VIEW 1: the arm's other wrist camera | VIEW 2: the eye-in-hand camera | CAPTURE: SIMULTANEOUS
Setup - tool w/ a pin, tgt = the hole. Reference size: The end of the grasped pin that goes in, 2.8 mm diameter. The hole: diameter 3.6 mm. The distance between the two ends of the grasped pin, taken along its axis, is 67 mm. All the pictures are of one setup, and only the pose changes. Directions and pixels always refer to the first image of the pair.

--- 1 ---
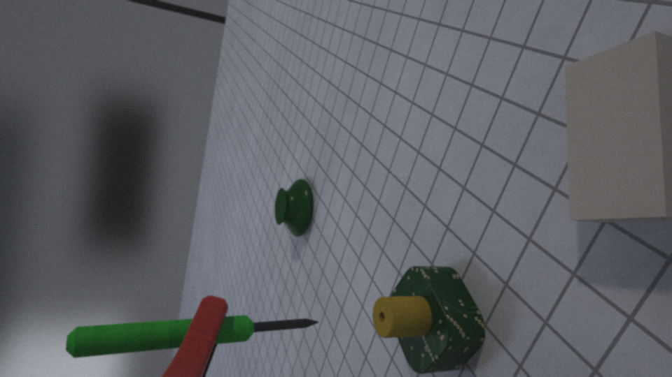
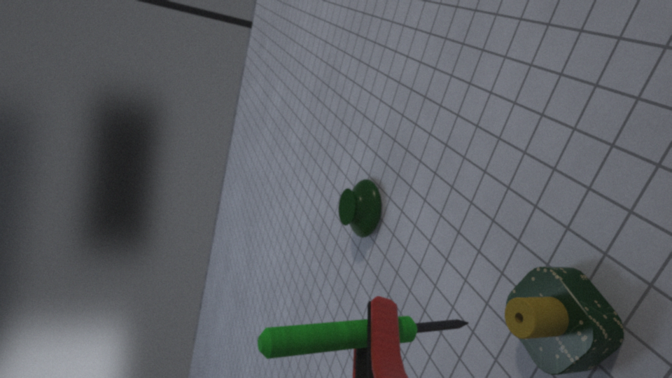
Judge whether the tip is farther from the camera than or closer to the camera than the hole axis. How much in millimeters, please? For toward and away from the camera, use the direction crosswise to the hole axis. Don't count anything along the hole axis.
Closer, 3 mm

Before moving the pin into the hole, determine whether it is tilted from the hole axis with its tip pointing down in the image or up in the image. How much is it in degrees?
Up, 2°
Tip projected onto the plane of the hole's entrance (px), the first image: [386, 319]
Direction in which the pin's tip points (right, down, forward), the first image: [0.89, 0.06, 0.45]

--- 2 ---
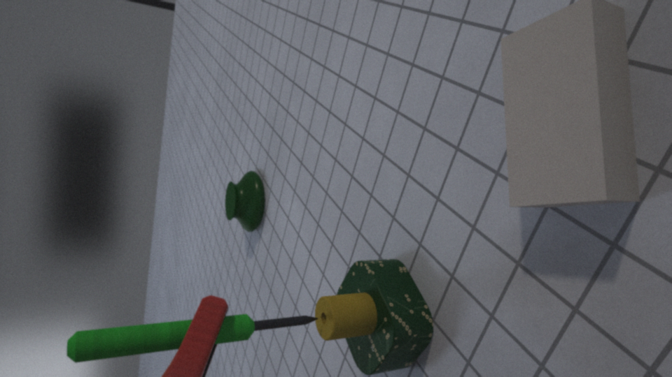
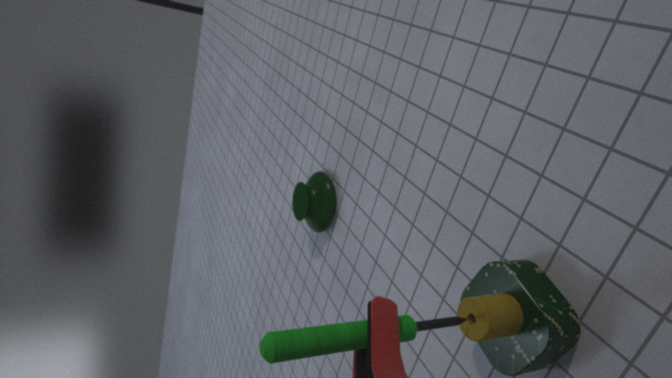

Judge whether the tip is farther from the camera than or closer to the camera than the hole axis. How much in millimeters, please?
0 mm

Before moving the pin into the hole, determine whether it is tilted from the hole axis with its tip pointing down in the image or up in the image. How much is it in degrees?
0°
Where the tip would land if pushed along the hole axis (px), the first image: [323, 317]
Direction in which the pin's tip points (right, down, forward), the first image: [0.88, 0.04, 0.48]

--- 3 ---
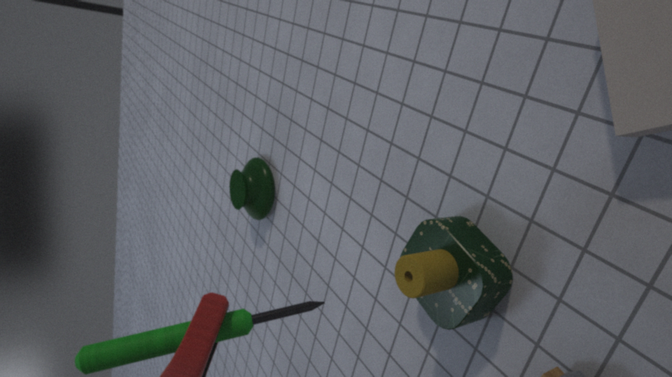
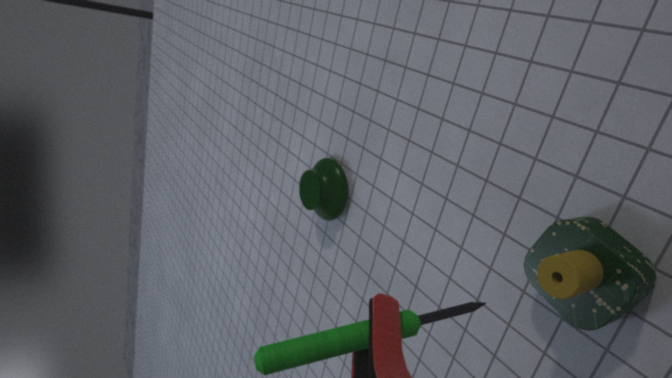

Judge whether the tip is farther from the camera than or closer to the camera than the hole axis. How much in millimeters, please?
Farther, 7 mm

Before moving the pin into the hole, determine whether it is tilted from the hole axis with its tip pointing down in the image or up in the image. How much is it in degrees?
Up, 1°
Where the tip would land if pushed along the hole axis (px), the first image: [395, 286]
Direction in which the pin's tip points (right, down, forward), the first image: [0.97, -0.19, 0.17]
